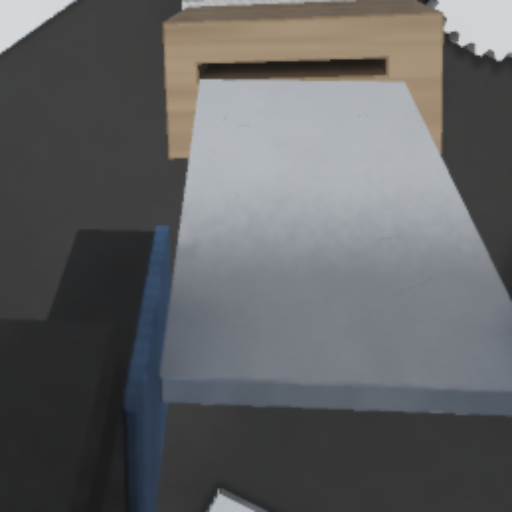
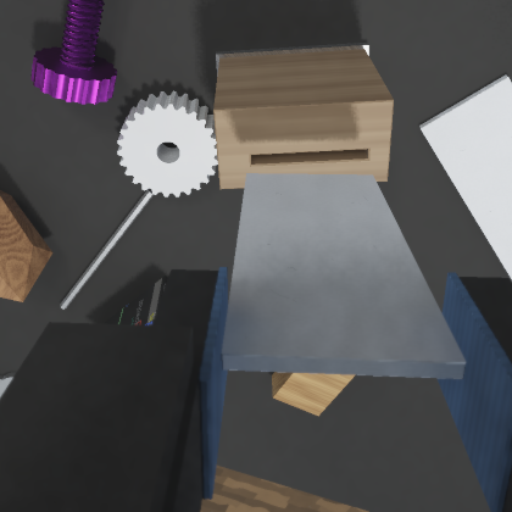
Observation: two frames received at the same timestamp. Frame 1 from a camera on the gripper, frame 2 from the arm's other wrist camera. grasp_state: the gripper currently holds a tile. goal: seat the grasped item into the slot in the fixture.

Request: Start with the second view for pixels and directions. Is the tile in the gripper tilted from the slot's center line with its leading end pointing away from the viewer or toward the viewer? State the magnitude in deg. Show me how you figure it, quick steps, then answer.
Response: Leading end at (308, 178)
50 mm back along its center line: (321, 253)
If it were straight, that would be at (329, 289)
The difference has a component of 34.7 px toward the viewer
At about 3.86 px/mm, that's 34.7 / 3.86 = 9.0 mm
Its rear end leans asin(9.0 / 50) = 10° that way, so its leading end points away from the viewer
Answer: away, 10°

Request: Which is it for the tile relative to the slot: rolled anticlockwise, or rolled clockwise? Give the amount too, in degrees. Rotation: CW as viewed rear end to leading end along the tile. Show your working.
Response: Across its leading end, its midline runs from (246, 177) to (372, 179)
Matched to the slot, that would run from (246, 180) to (372, 176)
So it's rolled about 3° clockwise
Answer: clockwise, 3°

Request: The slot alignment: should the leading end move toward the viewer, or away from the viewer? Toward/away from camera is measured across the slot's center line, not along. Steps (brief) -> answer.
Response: Leading end at (308, 178), slot at (309, 157)
Gap along the axis ≈ 16.1 mm
Pushed straight in, it lands at (304, 153)
Its miss has a component of 4.6 px toward the viewer
Scale that way ≈ 2.97 px/mm
Offset = 4.6 / 2.97 = 1.5 mm
Answer: away
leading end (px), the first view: (301, 88)
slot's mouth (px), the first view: (291, 69)
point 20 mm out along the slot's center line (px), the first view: (292, 84)
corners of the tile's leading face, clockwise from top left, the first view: (200, 78), (404, 81), (403, 97), (199, 94)
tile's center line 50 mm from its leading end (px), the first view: (321, 210)
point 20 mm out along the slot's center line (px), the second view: (315, 189)
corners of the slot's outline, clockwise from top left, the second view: (250, 155), (368, 149), (368, 159), (251, 165)
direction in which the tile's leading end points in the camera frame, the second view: [0.08, -0.37, 0.93]
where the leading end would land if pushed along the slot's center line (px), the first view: (299, 76)
